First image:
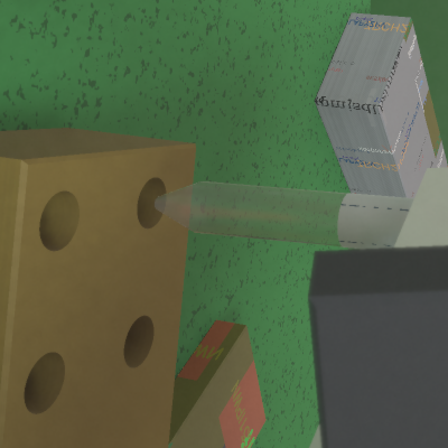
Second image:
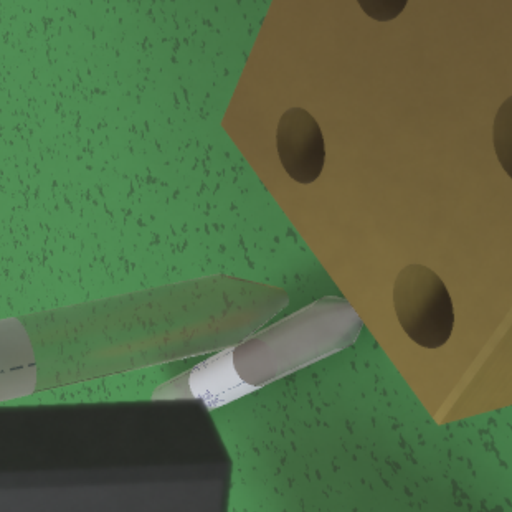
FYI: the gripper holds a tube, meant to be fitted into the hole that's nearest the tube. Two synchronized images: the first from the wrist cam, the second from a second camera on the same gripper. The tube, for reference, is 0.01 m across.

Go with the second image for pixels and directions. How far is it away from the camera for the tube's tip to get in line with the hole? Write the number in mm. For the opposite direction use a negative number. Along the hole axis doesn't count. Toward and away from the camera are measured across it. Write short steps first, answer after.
The second image: tip at (283, 297), hole at (422, 306)
The first image: tip at (157, 203), hole at (60, 221)
Let g be the gap along the axis, d the offset away from the second image's camera, and s the offset downward in the second image
s ≈ -5.4 mm
In the second image it looks 16.9 mm out along the axis: 0.78 g + 0.63 d + 0.01 s = 16.9
In the first image it looks -6.2 mm across the axis (down is positive): -0.95 d - 0.32 s = -6.2
Solving: g = 15.0 mm, d = 8.3 mm
=> -8.3
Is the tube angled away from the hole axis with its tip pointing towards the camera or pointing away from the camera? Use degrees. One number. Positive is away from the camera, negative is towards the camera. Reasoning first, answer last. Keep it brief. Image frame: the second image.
If it were straight, the tube would be seen about 56° from end-on
It's seen about 59° from end-on
Its back end leans 59 - 56 = 3° away from the camera, so its tip points towards the camera
=> -3
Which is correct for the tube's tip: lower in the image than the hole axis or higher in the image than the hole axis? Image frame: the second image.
higher
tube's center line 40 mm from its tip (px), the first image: (351, 220)
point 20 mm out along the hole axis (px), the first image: (152, 235)
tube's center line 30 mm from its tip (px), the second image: (84, 341)
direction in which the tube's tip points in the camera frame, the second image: [0.94, -0.17, 0.29]
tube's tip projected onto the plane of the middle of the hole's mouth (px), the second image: (372, 276)
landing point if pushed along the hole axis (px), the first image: (91, 193)
